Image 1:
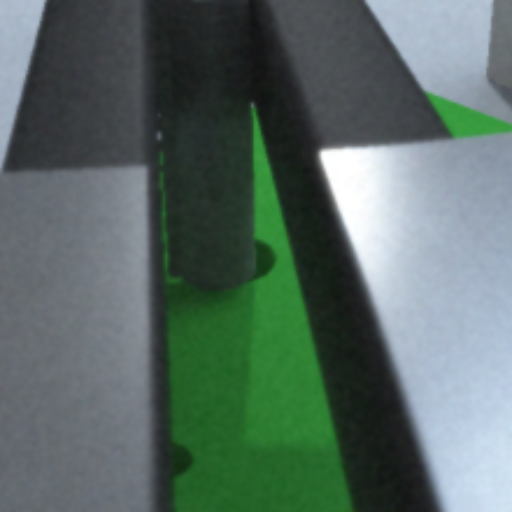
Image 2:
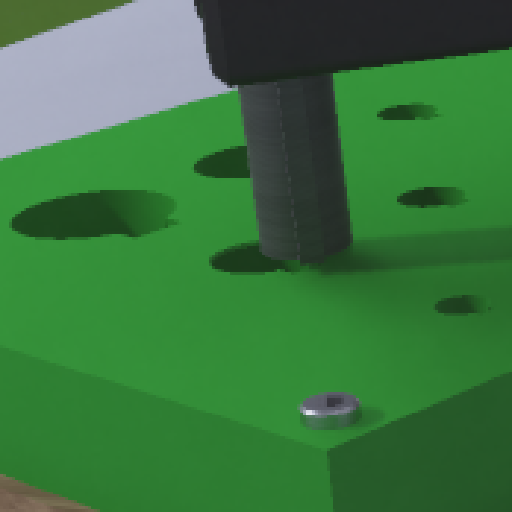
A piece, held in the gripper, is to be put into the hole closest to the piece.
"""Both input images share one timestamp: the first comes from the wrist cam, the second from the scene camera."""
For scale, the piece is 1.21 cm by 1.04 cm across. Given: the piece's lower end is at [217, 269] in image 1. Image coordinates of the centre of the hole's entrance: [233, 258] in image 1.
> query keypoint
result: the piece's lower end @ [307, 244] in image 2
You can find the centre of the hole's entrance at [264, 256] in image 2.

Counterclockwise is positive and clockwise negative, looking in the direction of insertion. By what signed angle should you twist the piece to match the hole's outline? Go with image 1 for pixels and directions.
+36°

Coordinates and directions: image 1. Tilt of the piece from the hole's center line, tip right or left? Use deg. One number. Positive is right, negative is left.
2

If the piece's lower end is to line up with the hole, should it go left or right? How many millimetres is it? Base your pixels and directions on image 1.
2.1 mm right

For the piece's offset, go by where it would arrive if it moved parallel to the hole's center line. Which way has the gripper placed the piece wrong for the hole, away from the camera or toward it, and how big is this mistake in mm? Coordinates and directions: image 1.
Toward the camera, 5.0 mm.

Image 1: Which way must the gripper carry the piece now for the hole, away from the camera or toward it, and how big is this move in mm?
Away from the camera, 5.0 mm.

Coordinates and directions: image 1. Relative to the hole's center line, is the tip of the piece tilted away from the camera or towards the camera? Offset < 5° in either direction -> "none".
none

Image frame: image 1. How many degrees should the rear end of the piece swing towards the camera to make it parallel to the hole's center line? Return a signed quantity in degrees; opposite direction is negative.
1
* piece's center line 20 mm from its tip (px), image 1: [213, 142]
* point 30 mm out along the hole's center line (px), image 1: [235, 69]
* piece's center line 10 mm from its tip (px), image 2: [295, 159]
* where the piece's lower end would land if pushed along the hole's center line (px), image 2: [308, 257]
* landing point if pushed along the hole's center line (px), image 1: [217, 278]

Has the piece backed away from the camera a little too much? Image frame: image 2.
No

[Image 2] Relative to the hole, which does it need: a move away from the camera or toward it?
away
